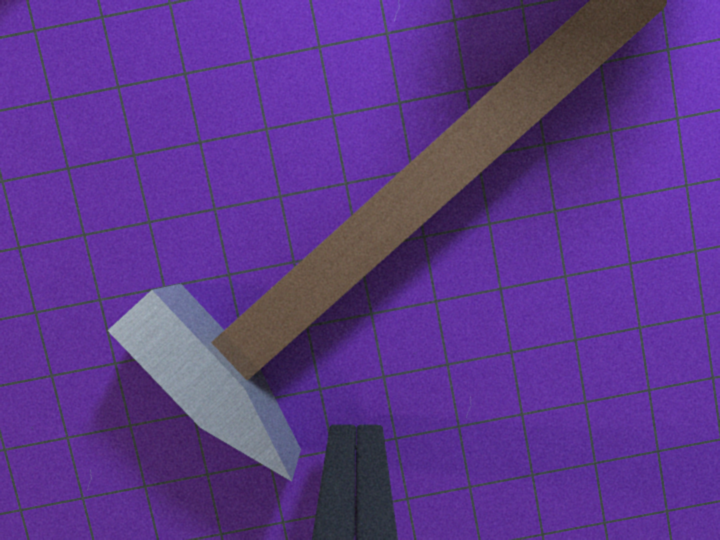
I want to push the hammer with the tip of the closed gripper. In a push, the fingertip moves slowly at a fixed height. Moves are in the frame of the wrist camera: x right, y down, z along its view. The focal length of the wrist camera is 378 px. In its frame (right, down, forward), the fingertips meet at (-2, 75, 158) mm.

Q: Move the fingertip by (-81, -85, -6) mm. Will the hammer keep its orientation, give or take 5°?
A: No
